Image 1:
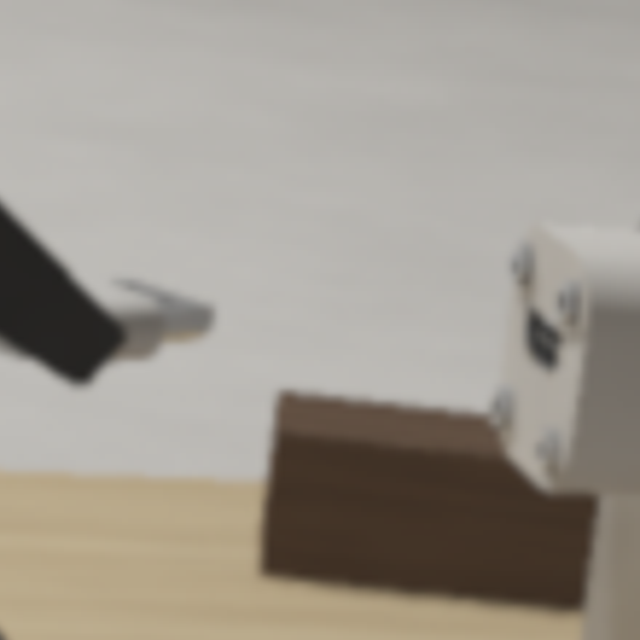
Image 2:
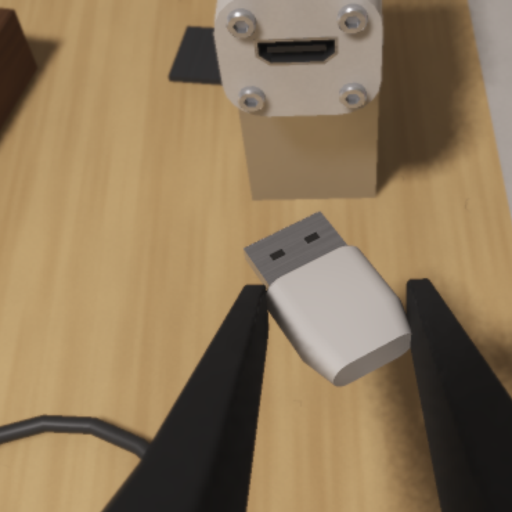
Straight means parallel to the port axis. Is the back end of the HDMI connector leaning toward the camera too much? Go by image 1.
Yes
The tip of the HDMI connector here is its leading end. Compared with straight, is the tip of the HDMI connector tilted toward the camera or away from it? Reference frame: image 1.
The tip is tilted 31° away from the camera.
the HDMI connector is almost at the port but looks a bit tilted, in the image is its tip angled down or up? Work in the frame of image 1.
its tip is angled up.
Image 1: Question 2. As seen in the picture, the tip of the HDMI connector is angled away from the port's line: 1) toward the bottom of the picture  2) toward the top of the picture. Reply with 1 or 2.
2
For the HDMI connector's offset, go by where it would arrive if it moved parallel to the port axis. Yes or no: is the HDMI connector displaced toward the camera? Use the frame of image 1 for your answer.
No
